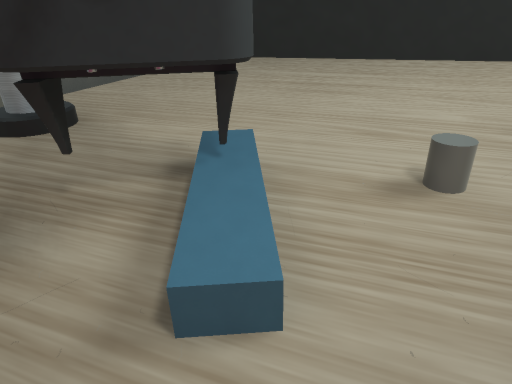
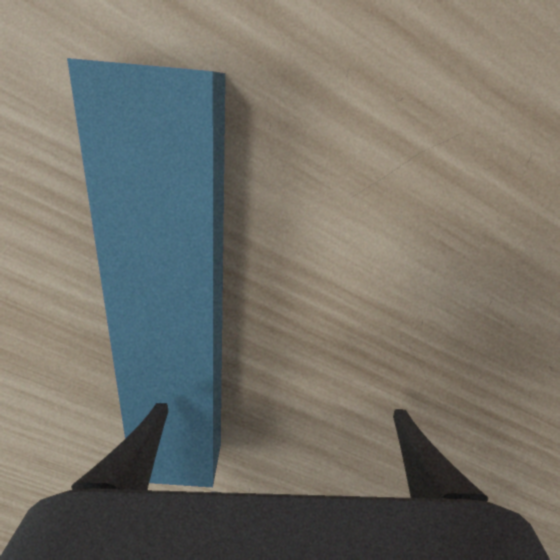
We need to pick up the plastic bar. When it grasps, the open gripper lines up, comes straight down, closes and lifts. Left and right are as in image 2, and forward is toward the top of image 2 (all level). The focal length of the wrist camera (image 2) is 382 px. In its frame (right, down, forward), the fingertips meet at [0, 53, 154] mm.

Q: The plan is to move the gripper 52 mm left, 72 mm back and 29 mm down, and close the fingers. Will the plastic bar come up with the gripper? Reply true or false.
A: false
